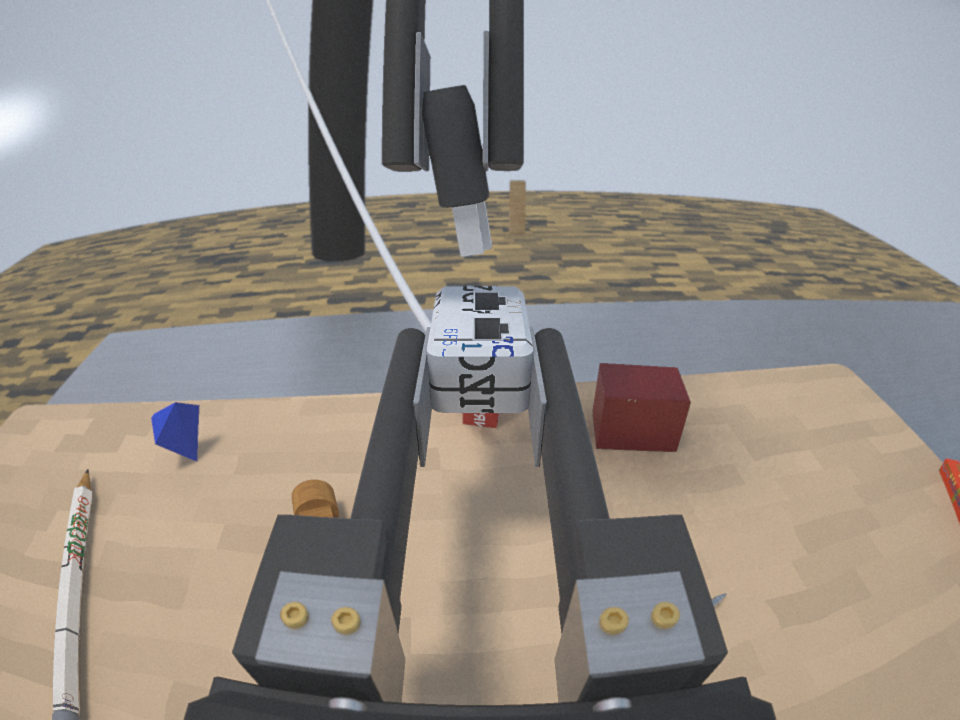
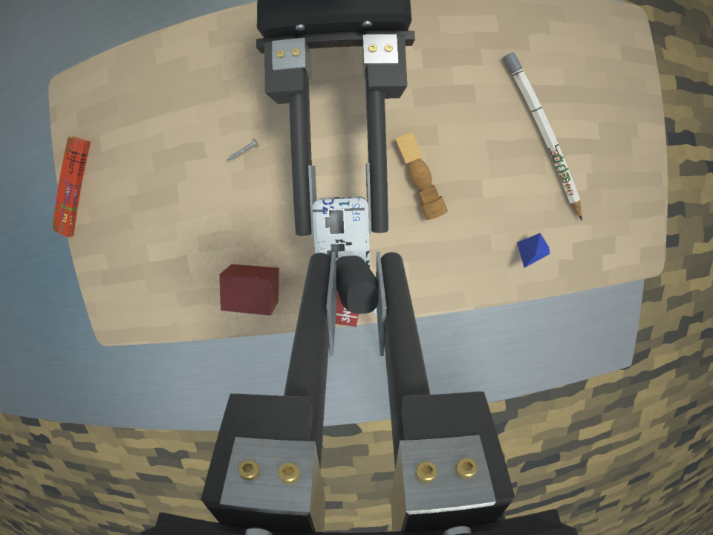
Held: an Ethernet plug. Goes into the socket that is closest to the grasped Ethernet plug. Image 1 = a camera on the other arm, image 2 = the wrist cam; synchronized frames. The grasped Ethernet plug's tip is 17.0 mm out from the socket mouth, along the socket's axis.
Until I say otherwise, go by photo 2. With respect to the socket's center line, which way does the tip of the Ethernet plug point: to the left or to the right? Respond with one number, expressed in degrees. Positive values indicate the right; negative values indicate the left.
-9
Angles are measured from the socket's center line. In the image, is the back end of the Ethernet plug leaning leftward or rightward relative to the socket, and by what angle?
Rightward, 9°
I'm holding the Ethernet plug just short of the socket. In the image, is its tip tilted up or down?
Up
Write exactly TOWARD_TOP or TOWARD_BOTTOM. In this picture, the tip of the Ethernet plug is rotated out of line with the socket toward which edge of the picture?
TOWARD_TOP
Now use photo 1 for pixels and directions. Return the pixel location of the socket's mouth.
[486, 300]
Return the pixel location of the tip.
[473, 249]
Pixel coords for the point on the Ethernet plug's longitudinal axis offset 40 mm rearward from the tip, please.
[449, 114]
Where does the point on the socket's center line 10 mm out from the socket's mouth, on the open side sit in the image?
[487, 271]
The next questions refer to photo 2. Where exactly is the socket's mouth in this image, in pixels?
[338, 255]
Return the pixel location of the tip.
[345, 262]
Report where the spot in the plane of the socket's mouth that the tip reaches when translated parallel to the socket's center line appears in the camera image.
[345, 255]
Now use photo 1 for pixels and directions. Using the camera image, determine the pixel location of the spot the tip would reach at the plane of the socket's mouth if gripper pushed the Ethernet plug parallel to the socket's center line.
[473, 301]
